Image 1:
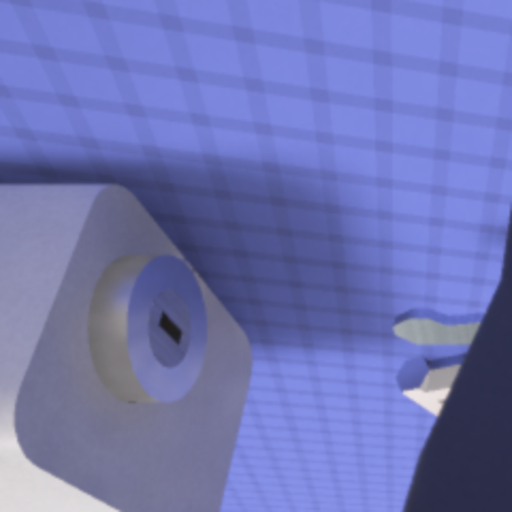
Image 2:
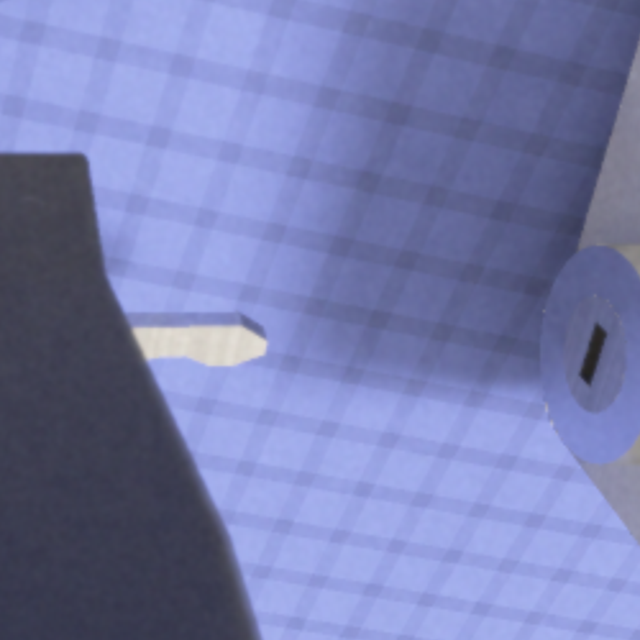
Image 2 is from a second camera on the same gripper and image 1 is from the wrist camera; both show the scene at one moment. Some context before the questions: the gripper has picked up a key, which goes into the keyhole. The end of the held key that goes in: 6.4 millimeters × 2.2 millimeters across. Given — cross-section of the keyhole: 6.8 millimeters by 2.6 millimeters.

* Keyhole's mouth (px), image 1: (170, 328)
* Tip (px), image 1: (395, 325)
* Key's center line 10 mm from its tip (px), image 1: (457, 325)
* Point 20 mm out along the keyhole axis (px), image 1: (297, 328)
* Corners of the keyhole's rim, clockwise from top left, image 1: (162, 310), (182, 332), (178, 346), (157, 325)
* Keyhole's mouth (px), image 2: (593, 354)
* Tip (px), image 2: (264, 340)
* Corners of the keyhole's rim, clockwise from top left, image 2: (596, 320), (608, 333), (590, 387), (579, 375)
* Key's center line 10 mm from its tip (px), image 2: (170, 341)
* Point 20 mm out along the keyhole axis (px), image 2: (405, 355)
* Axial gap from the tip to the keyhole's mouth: 35.0 mm
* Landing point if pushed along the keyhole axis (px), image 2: (591, 339)
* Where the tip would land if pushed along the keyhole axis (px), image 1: (176, 326)
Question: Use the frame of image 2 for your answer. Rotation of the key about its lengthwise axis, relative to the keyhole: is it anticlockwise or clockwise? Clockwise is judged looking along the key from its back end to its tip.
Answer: Clockwise
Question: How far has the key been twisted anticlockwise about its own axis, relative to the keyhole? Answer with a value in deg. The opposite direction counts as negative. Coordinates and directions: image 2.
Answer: -15
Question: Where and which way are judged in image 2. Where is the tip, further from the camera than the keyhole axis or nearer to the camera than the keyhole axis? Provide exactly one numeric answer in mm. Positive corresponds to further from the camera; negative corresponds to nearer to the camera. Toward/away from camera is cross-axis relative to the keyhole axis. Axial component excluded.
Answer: +0.3
